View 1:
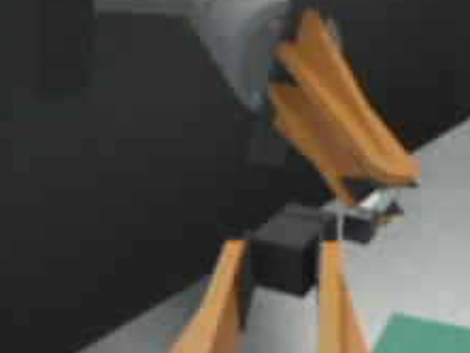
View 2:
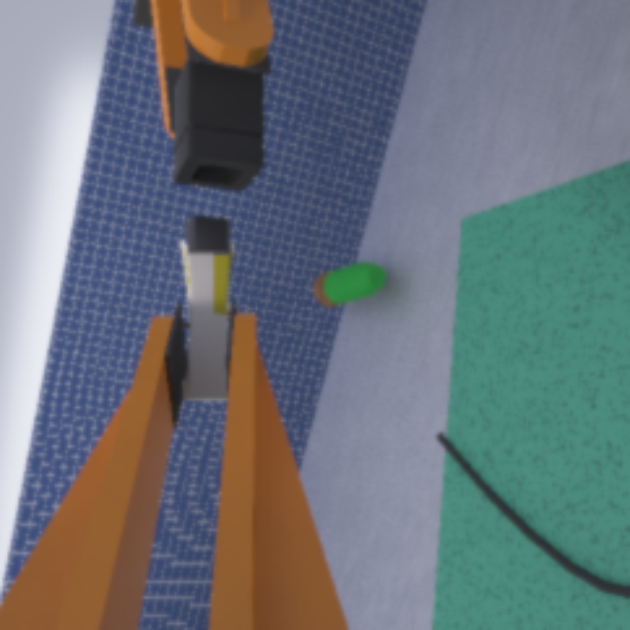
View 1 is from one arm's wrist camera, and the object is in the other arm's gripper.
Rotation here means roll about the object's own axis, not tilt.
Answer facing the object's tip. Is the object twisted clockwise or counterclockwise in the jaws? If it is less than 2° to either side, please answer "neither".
counterclockwise
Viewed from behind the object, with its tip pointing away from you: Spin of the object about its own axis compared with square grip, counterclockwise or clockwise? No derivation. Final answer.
clockwise
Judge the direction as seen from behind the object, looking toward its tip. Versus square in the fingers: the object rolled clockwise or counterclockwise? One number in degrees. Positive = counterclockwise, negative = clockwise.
-15
